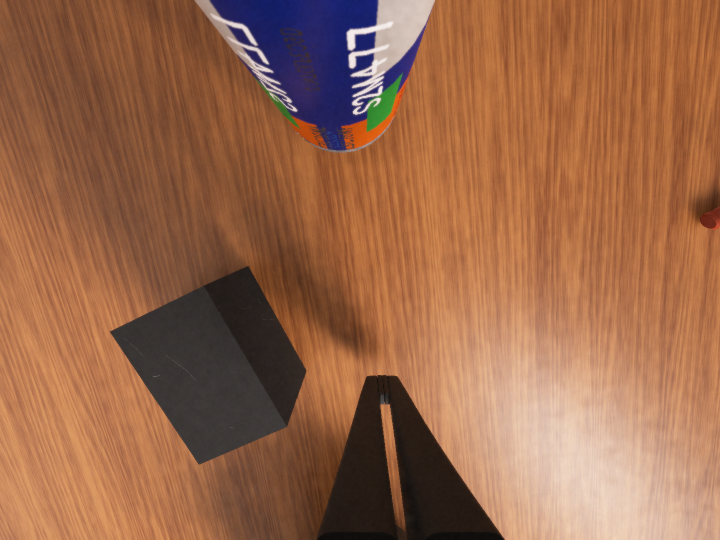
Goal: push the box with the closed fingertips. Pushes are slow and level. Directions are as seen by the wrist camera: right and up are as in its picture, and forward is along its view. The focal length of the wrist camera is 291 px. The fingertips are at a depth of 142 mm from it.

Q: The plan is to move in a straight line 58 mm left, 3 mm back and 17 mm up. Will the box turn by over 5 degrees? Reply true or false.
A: true

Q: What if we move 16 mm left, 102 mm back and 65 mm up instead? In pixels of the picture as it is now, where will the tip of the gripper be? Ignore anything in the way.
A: (318, 187)

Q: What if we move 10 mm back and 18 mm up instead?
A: (383, 349)

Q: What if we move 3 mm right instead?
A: (388, 379)

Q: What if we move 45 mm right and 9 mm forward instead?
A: (466, 373)

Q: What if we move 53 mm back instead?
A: (394, 444)
